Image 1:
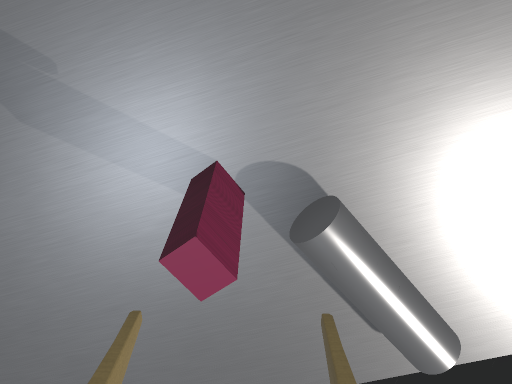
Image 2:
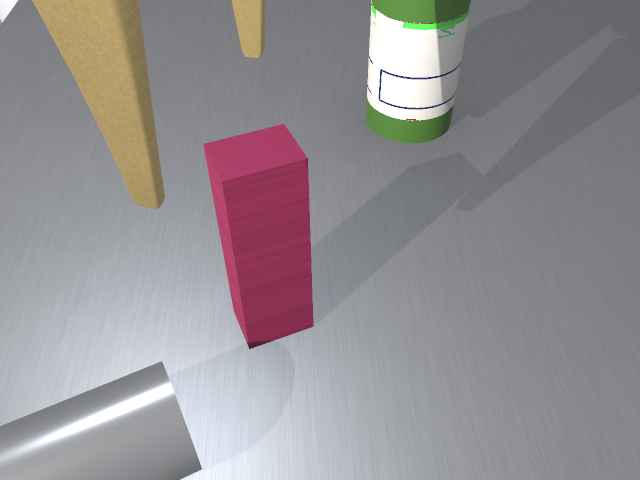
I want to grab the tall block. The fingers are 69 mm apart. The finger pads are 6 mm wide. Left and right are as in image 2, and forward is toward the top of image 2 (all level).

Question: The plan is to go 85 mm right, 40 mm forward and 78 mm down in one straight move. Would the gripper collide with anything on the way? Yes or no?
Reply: No
